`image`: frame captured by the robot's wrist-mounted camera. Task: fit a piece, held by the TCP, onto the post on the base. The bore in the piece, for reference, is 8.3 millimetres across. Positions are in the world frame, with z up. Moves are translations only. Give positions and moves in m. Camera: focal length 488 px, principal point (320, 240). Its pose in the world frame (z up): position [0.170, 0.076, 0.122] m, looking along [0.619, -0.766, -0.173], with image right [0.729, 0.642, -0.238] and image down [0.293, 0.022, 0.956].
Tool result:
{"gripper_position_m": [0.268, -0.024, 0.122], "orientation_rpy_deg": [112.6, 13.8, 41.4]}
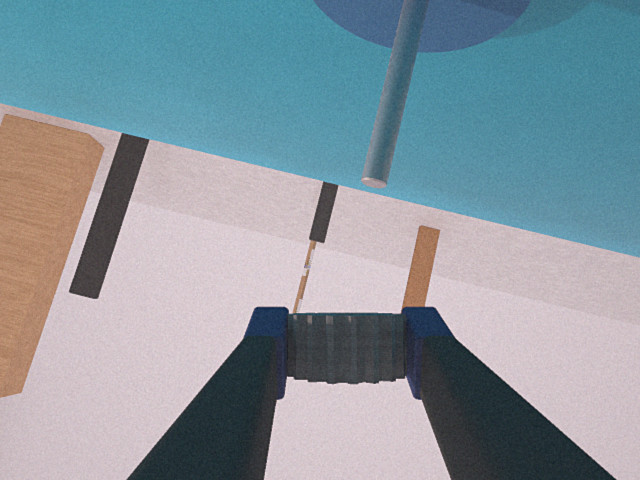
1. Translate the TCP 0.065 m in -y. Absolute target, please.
[0.268, -0.089, 0.122]
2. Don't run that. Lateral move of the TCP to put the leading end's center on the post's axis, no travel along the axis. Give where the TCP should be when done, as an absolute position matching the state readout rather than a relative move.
[0.267, -0.024, 0.122]
